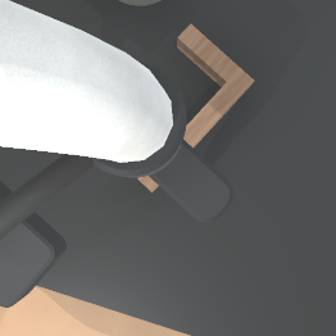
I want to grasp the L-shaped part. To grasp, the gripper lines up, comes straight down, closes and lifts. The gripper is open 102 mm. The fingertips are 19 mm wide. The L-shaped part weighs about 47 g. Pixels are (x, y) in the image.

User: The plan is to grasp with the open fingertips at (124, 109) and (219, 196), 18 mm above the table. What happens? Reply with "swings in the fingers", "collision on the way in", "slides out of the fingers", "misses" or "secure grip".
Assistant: secure grip
